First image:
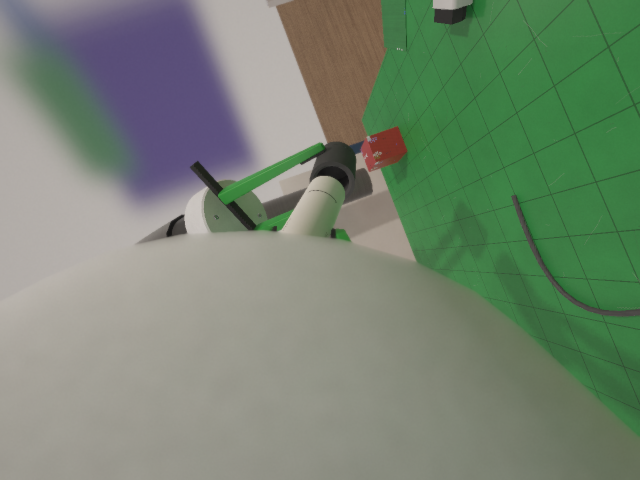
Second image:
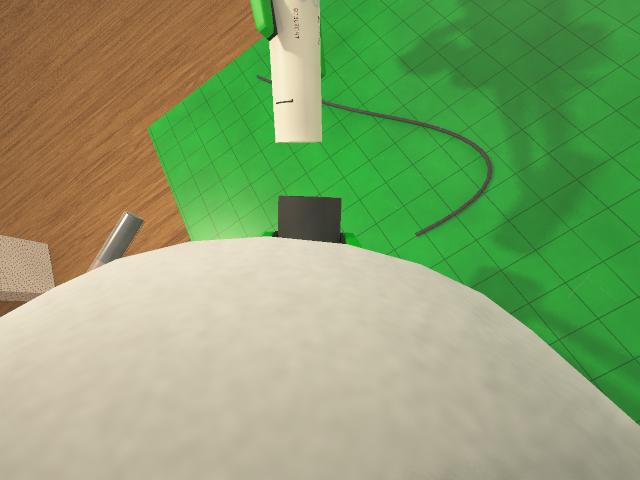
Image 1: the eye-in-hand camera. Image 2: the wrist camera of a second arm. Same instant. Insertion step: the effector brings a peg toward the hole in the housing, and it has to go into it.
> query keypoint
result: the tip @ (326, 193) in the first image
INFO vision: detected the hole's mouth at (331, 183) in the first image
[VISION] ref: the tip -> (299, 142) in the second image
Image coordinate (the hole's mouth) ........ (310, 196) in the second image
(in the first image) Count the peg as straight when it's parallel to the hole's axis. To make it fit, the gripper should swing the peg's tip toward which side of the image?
Left
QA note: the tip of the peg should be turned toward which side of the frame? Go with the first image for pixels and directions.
Left
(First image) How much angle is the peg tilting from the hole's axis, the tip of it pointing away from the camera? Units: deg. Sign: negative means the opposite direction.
-3
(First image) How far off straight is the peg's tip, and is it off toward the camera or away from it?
3°, toward the camera
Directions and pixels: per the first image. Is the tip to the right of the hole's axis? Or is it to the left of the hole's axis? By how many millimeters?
Left, 2.1 mm
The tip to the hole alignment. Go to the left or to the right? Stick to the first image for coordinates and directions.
Right
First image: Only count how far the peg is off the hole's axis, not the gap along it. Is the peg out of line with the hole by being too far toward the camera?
Yes
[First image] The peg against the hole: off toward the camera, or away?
toward the camera
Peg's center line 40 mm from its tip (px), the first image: (307, 232)
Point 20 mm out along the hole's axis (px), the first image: (329, 197)
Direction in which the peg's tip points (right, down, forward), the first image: [0.27, -0.63, 0.73]
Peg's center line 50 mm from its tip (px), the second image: (294, 27)
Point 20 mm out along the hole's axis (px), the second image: (311, 156)
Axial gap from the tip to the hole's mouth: 27.5 mm
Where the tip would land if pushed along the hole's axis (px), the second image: (297, 196)
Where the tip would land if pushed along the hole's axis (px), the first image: (330, 173)
